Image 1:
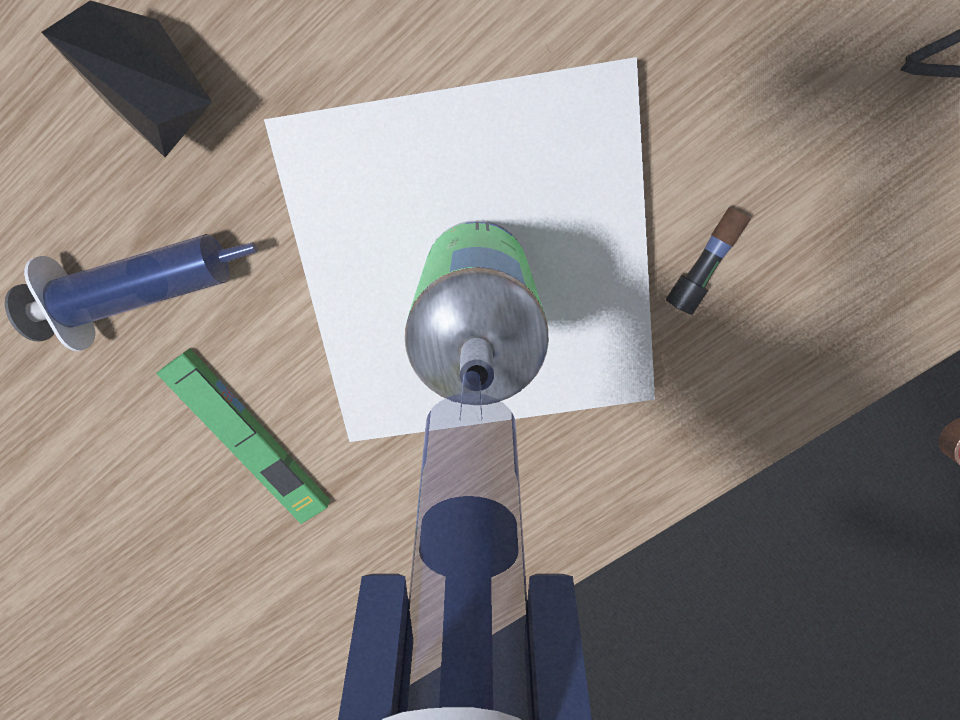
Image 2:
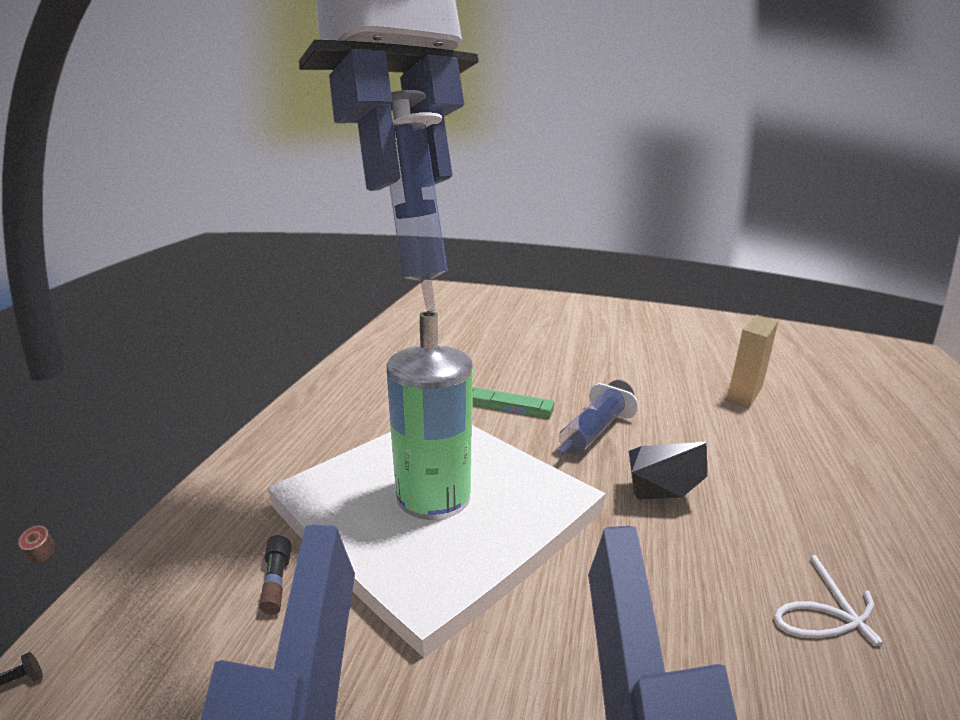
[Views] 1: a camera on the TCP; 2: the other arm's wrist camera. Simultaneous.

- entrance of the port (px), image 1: (476, 375)
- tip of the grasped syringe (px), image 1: (471, 377)
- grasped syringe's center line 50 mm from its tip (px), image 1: (469, 533)
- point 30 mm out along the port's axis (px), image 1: (477, 428)
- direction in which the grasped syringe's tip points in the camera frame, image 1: [0.00, -0.62, 0.78]
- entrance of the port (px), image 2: (428, 314)
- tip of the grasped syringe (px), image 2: (431, 311)
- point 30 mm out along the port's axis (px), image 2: (428, 255)
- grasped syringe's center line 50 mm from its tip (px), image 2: (415, 211)
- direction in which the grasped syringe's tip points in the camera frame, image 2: [0.14, 0.97, 0.19]
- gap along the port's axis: 1.3 mm
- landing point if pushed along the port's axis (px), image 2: (431, 313)
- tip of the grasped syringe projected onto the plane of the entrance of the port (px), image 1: (471, 375)

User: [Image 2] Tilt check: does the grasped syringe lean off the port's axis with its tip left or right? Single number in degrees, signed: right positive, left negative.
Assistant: 8.2

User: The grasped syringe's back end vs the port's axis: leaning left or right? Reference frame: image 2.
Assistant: left

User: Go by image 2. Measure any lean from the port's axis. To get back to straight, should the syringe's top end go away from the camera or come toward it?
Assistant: Toward

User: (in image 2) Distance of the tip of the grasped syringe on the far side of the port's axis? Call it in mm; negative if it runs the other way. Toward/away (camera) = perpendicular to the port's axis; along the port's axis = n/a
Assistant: 0.8

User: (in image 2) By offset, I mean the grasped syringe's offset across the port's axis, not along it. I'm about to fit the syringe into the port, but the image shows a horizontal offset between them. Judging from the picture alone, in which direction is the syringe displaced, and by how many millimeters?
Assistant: Right, 1.2 mm.

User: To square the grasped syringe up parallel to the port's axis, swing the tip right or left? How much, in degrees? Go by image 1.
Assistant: left, 0.2°
